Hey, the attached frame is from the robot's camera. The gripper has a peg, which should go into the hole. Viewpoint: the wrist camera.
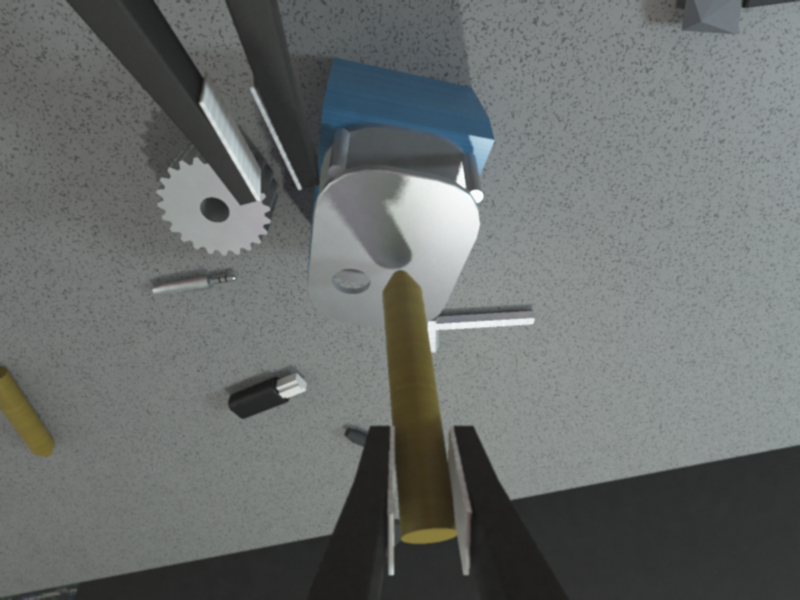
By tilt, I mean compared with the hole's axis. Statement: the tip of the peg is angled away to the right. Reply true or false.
false
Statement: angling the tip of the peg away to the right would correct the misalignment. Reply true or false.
true
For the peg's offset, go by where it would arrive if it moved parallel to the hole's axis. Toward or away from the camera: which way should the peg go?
Away from the camera
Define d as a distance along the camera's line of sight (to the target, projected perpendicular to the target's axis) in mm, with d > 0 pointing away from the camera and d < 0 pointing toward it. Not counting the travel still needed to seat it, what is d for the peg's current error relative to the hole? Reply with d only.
-9
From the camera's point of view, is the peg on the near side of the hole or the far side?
The near side.
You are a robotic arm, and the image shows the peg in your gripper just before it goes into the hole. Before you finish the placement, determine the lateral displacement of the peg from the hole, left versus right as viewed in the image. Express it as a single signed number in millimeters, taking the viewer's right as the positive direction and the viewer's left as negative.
+18 mm
